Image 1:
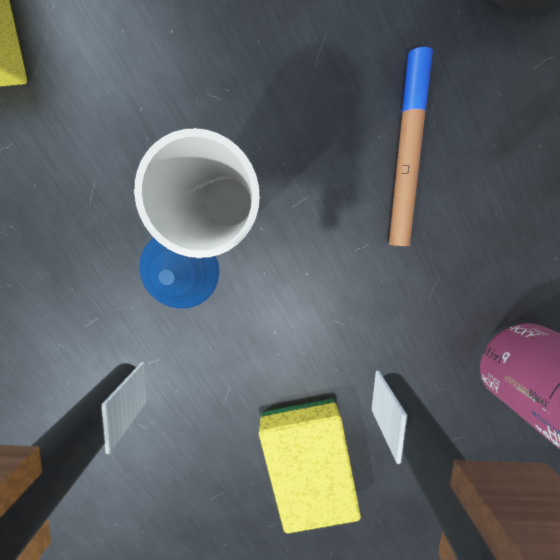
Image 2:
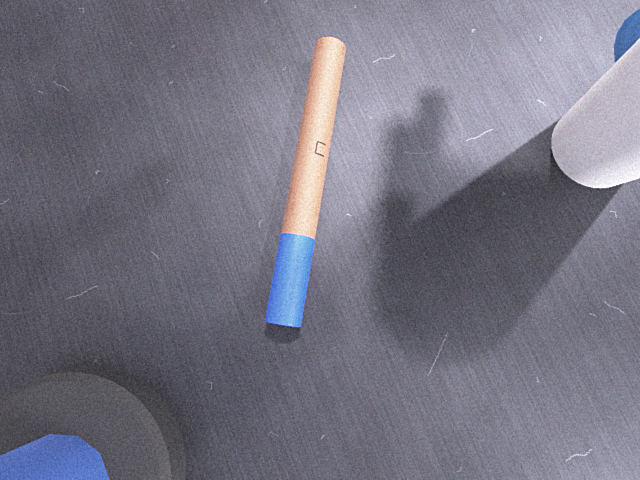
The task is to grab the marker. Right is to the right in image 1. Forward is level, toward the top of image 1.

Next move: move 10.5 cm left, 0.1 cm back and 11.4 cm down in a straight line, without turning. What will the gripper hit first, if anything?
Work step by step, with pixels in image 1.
Path of the gripper's tip: (259, 386) to (128, 305)
Height above the table: 15.6 cm to 4.2 cm
Nothing is in the way.
Answer: Nothing
